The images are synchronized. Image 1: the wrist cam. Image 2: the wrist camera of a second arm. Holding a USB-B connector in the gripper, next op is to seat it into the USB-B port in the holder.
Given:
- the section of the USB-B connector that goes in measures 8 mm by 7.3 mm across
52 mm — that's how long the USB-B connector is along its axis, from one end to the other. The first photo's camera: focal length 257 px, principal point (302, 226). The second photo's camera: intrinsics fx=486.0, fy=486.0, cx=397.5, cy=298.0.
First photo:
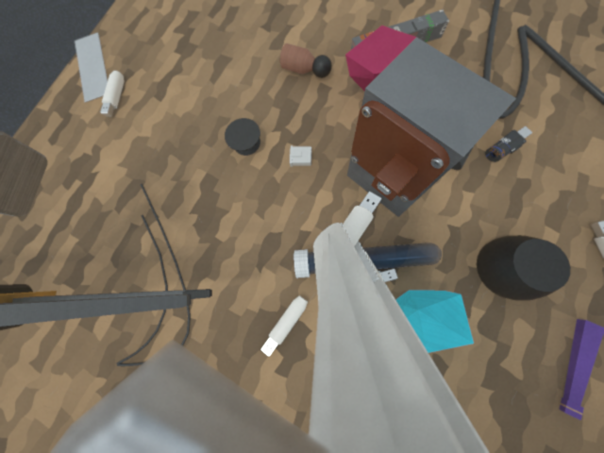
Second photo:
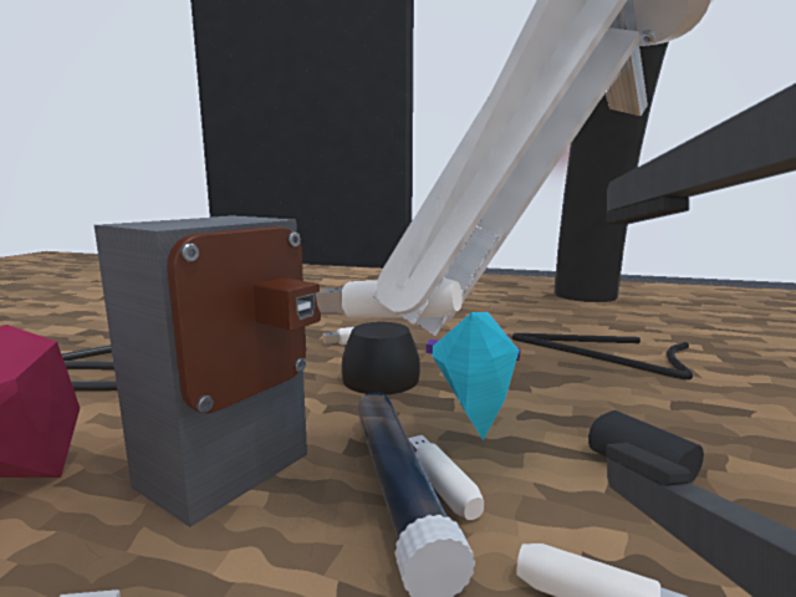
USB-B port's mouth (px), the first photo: (383, 189)
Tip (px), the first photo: (374, 197)
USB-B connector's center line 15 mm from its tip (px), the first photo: (361, 216)
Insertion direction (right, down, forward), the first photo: [0.69, -0.72, 0.11]
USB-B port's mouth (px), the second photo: (305, 306)
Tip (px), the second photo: (322, 300)
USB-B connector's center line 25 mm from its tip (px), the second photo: (382, 298)
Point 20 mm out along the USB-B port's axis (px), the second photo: (345, 314)
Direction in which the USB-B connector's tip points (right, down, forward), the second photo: [-0.89, 0.03, 0.46]
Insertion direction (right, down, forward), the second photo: [-0.82, -0.13, 0.55]
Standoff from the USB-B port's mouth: 9.4 mm
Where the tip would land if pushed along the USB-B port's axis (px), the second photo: (304, 297)
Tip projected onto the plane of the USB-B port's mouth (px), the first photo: (384, 186)
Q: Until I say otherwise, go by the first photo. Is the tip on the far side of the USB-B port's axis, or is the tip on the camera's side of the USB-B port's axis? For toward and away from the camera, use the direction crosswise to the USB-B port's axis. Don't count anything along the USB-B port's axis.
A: Camera's side
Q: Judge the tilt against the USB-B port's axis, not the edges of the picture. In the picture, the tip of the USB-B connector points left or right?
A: left
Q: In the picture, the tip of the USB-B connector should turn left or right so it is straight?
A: right
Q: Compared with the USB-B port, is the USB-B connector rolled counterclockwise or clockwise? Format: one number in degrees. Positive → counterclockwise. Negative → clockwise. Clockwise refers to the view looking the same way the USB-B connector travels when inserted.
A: 1
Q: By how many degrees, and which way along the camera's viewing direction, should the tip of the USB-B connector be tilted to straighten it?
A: 8° toward the camera
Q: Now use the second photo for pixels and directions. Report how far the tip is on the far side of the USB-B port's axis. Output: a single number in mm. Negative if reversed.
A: -1.6
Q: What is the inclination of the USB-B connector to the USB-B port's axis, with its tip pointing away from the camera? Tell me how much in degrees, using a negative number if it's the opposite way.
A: -6
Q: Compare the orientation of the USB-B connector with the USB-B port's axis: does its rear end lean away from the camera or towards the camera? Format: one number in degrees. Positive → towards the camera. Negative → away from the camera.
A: -6
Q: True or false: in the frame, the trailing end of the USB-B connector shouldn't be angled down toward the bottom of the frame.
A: False
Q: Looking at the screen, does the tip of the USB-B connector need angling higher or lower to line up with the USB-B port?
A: Higher
